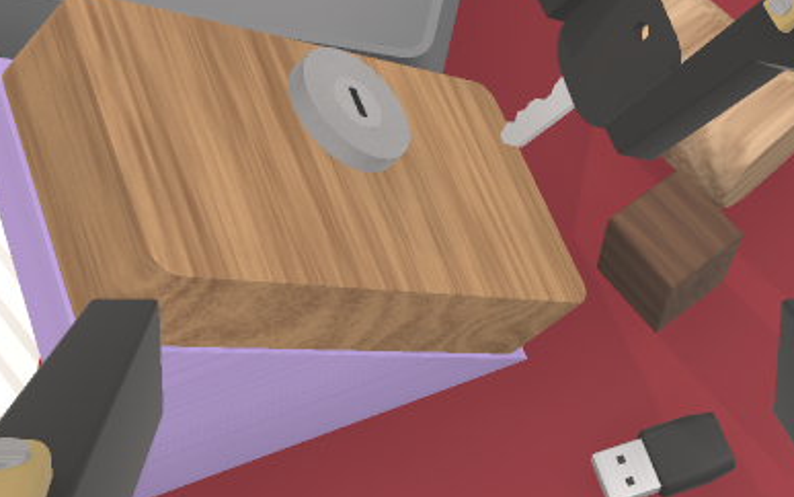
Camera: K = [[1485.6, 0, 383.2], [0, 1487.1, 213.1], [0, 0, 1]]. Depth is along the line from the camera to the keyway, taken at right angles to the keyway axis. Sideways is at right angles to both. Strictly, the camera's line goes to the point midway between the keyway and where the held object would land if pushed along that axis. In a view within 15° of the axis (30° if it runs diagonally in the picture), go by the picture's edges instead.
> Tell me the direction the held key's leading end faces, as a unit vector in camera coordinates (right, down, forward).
[-0.60, 0.46, 0.65]
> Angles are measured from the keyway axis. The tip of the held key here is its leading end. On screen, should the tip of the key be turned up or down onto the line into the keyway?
down
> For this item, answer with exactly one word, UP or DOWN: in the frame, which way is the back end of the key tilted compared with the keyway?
DOWN
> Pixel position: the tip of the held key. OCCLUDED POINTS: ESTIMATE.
(504, 138)
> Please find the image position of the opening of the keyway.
(357, 102)
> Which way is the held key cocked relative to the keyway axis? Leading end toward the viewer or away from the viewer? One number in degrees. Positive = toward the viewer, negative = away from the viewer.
-8.2
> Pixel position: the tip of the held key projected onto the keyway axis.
(385, 76)
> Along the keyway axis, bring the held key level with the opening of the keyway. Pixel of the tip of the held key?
(477, 162)
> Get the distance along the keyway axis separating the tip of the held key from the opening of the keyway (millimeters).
9.0
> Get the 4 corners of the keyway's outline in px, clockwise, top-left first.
(347, 86), (355, 88), (368, 117), (360, 116)
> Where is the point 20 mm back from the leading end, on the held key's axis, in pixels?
(566, 91)
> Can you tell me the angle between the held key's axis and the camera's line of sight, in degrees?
54.8
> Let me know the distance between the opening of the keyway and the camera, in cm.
31.3 cm
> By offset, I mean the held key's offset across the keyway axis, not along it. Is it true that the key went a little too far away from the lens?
Yes
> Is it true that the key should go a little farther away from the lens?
No
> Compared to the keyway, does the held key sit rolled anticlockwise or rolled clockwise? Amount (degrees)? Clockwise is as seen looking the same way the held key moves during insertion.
Hard to tell from this view: somewhere between 17.0° clockwise and 11.0° anticlockwise. A closer look or another angle would help.
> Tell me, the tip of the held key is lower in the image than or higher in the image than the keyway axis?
Lower
